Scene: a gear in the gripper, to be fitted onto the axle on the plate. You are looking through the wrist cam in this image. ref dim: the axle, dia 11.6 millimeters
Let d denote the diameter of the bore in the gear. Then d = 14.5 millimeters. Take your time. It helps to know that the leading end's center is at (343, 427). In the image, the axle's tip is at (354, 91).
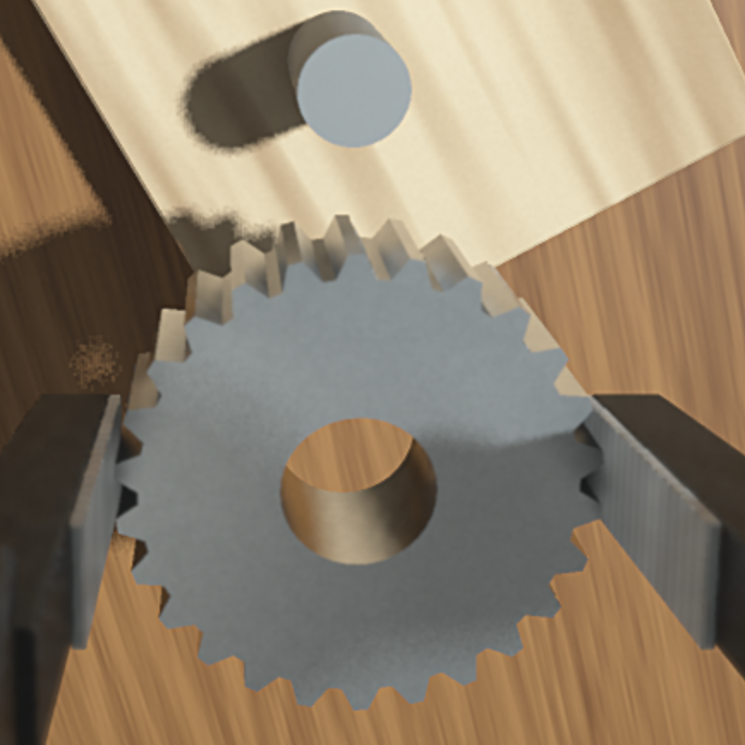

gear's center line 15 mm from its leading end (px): (357, 486)
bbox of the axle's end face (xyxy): [298, 34, 411, 147]
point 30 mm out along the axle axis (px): (388, 151)
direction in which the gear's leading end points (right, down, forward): [0.00, -0.24, 0.97]
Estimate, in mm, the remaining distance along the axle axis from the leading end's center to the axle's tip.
Hard to tell from nearly end-on: roughly 0 to 12 mm. A look from the side would settle it.
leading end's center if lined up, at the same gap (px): (361, 103)
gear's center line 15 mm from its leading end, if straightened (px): (357, 491)
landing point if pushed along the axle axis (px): (338, 401)
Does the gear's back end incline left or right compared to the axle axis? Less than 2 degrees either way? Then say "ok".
ok
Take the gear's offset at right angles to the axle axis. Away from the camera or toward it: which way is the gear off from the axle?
away
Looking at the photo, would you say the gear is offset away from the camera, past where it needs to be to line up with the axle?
Yes
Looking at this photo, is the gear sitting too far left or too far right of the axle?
It's sitting too far left.
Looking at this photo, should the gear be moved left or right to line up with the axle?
It should be moved right.
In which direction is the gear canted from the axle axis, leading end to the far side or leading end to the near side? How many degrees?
far side, 2 degrees
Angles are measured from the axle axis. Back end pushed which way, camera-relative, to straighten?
Away from the camera.
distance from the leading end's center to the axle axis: 34 mm
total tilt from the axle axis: 2 degrees
